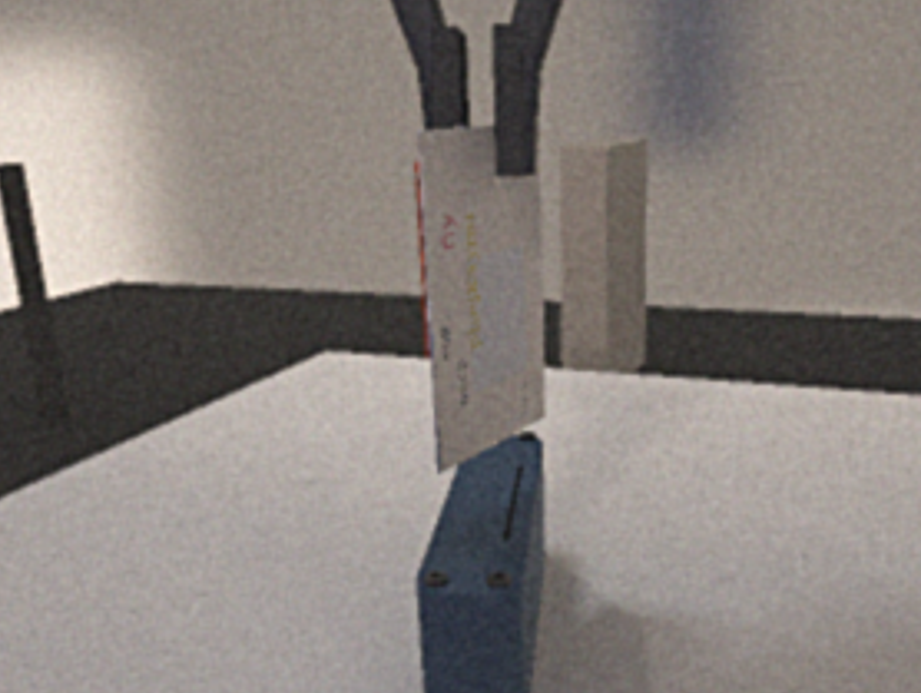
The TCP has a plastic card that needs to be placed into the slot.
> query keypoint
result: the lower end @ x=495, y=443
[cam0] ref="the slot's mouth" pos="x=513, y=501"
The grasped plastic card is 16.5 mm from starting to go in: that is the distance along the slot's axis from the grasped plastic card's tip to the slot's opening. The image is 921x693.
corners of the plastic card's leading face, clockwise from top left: x=440, y=472, x=540, y=418, x=542, y=418, x=442, y=472
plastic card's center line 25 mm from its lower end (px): x=491, y=357
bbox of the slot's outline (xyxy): [502, 467, 523, 541]
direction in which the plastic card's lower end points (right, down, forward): [0.04, 0.95, 0.32]
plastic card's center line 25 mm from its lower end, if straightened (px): x=491, y=357
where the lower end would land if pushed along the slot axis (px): x=497, y=497
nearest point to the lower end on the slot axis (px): x=511, y=446

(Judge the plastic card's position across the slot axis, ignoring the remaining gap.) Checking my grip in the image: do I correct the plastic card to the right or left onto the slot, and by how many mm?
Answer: Right, 4.7 mm

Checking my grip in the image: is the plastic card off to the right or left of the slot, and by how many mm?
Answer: Left, 4.7 mm

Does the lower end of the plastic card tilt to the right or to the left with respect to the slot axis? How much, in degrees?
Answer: 0°

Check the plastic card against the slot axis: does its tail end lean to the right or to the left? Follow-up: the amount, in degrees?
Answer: 0°

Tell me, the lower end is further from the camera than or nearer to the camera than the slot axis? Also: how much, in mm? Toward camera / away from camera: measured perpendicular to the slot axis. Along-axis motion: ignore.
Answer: Hard to tell from this view: probably between 6.0 mm nearer and 5.0 mm further. A closer look or another angle would help.

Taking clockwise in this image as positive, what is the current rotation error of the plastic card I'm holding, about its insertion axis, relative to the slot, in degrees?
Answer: +28°

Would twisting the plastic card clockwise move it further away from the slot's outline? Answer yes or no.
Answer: Yes

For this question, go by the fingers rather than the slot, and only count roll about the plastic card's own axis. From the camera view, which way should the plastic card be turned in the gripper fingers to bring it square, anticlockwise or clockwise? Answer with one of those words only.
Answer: anticlockwise

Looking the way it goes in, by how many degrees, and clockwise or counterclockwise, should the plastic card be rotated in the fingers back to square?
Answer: It should be rotated 28° counterclockwise back to square.
